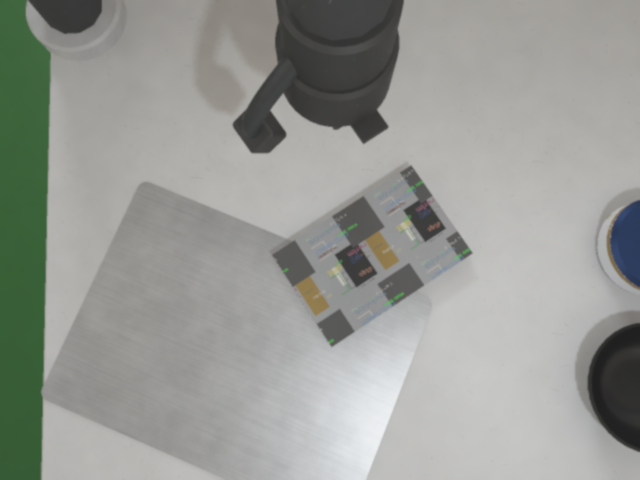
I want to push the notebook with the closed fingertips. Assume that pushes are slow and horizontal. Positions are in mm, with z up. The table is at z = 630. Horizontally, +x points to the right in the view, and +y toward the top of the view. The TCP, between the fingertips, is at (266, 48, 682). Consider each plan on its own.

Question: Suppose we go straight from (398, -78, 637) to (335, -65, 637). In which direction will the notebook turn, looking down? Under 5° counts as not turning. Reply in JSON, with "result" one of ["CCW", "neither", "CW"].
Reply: {"result": "CCW"}

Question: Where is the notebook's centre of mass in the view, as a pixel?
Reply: (371, 255)

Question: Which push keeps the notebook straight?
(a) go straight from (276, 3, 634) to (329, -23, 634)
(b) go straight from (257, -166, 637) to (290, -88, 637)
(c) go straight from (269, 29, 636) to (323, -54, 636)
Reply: (b)

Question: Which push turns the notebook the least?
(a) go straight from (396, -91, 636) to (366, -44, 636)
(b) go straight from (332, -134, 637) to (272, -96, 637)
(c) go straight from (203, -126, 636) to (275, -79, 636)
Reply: (c)

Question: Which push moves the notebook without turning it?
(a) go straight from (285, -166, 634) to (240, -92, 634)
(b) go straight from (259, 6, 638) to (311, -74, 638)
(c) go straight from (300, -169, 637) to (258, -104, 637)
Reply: (b)
